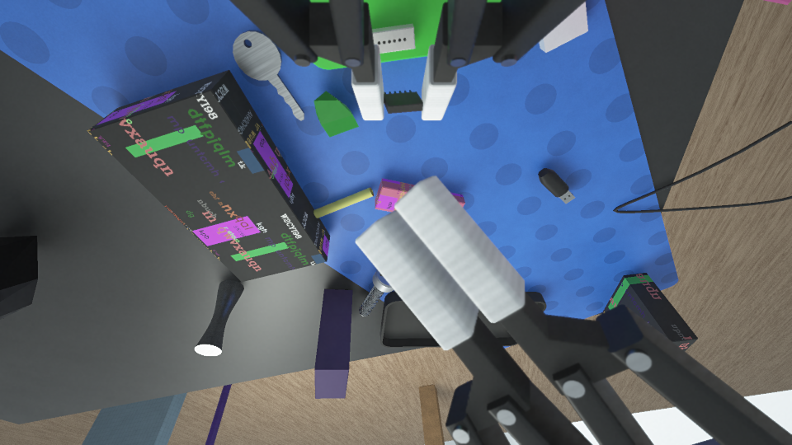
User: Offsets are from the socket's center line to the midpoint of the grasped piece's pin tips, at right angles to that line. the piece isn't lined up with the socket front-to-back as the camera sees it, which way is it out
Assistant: back, away from the camera
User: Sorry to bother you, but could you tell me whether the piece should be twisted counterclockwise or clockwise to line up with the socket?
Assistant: Counterclockwise
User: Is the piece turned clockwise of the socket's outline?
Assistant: Yes.
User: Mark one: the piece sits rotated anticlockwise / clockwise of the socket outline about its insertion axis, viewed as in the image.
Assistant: clockwise
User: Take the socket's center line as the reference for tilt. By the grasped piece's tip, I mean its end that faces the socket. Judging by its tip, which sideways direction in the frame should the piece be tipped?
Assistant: Right
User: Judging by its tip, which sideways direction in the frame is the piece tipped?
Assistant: Left
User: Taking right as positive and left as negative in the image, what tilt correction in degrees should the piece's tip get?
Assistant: 6.9°
